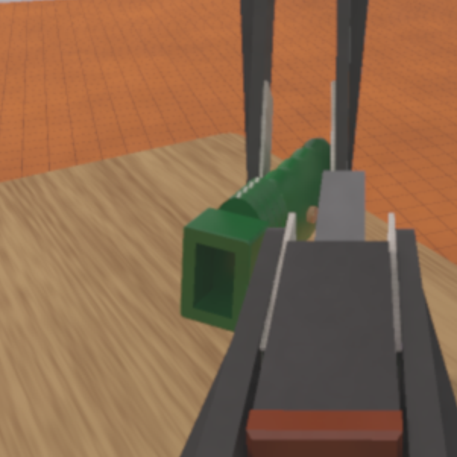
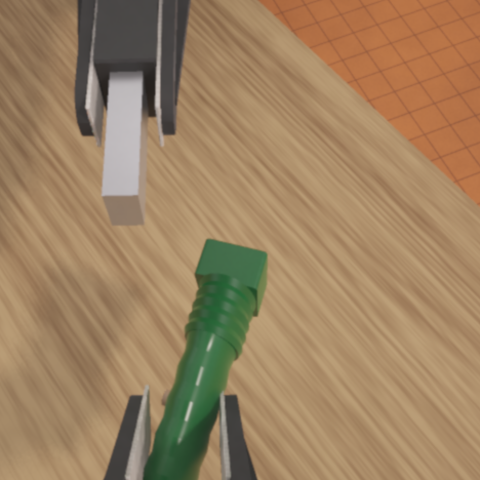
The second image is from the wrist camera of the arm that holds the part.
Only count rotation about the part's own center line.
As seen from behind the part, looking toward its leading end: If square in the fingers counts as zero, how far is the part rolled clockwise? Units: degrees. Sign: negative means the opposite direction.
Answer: -5.7
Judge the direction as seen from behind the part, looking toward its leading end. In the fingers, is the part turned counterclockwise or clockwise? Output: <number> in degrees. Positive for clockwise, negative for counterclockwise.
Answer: -5.7
